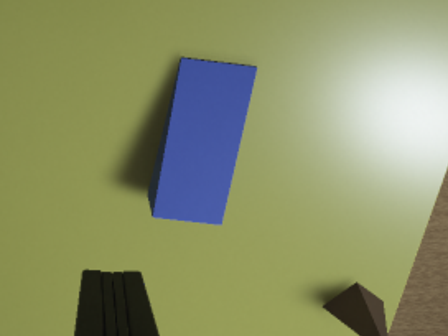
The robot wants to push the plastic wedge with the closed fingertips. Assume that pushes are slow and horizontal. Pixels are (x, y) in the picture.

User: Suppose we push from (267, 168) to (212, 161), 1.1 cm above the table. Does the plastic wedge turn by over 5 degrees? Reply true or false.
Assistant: false
